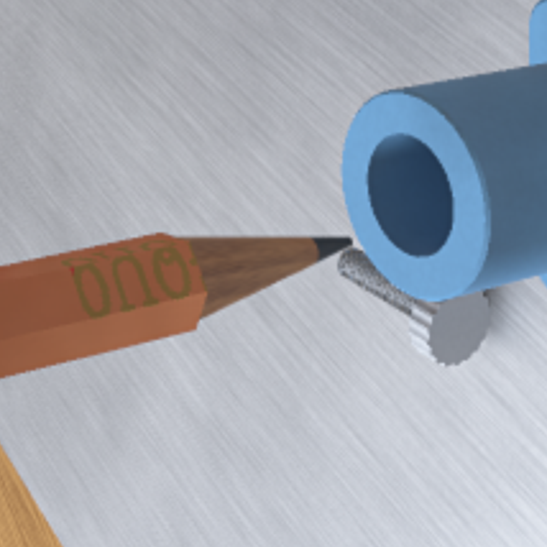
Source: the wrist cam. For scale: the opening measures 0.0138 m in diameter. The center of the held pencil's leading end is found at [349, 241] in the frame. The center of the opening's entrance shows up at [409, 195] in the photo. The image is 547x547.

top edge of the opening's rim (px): [392, 134]
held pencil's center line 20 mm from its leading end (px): [192, 277]
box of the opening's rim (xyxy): [367, 133, 453, 257]
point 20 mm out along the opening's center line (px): [262, 226]
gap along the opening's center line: 11 mm
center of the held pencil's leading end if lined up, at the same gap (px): [330, 212]
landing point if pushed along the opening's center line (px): [428, 223]
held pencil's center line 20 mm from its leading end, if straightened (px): [192, 277]
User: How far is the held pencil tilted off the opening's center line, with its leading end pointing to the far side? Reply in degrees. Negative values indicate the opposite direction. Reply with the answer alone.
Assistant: 0.0
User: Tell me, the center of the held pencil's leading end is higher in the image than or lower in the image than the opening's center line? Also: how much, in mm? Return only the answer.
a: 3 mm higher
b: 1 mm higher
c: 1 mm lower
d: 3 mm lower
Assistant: d
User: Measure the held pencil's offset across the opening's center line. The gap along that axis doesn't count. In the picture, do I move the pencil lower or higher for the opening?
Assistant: Move it higher in the picture.
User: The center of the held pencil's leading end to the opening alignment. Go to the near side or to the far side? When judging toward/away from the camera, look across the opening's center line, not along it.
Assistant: far side
